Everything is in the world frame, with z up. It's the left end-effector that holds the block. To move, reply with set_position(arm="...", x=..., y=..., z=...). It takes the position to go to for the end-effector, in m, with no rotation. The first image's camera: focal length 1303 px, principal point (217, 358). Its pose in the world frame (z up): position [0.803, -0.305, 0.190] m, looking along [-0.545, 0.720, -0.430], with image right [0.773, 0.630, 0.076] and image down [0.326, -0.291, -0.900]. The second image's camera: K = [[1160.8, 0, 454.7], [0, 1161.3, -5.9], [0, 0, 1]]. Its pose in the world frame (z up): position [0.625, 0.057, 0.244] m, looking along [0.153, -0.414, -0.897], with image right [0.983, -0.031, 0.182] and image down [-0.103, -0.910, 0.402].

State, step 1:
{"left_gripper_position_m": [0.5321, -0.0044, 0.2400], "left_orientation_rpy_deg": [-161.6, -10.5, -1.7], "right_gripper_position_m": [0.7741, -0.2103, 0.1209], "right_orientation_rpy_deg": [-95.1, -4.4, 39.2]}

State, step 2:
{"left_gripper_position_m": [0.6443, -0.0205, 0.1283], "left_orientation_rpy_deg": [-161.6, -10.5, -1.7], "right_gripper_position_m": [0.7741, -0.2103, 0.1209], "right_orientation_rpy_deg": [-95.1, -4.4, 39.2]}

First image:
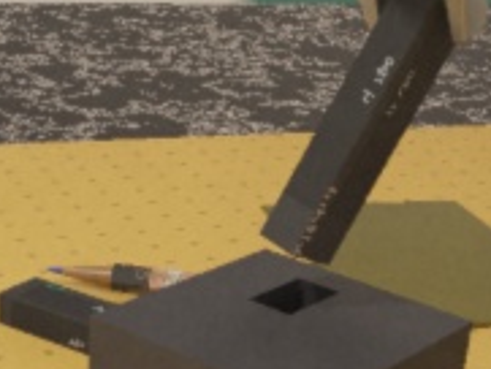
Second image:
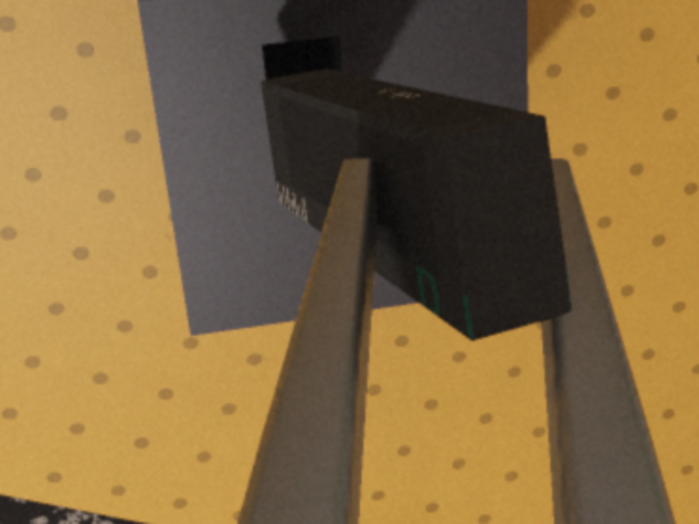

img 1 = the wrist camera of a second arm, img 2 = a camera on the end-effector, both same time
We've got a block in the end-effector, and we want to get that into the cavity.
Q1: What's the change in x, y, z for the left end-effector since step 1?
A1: [0.1122, -0.0161, -0.1117]
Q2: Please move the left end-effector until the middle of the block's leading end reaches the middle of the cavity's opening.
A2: set_position(arm="left", x=0.6458, y=-0.0202, z=0.1160)
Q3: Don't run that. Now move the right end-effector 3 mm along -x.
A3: set_position(arm="right", x=0.7711, y=-0.2103, z=0.1209)
